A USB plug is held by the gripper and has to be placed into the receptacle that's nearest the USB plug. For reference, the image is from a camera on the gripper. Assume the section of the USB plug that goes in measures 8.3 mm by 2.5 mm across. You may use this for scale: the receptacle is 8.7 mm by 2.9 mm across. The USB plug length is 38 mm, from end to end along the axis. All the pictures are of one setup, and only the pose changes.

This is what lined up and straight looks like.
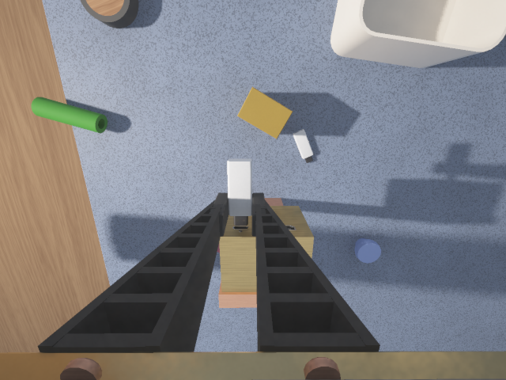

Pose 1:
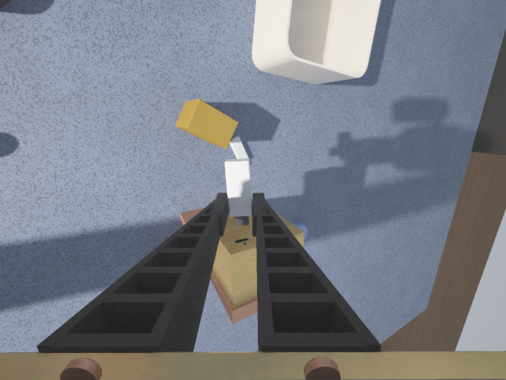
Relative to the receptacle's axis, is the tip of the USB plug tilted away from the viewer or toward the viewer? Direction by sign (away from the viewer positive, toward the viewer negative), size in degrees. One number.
0

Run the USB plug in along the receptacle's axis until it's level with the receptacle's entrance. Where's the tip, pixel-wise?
(242, 242)

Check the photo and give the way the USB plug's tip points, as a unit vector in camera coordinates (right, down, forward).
[0.05, 0.95, 0.31]
